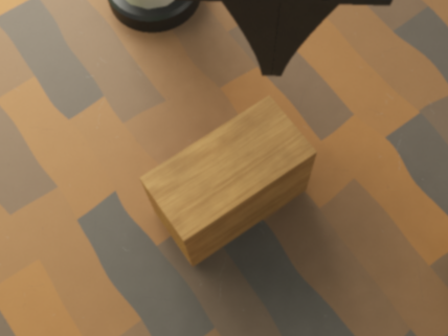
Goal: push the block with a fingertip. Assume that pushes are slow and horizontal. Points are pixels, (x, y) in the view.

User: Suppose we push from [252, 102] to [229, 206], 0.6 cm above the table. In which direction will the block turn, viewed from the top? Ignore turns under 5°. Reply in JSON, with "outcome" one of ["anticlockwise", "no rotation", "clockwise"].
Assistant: {"outcome": "clockwise"}
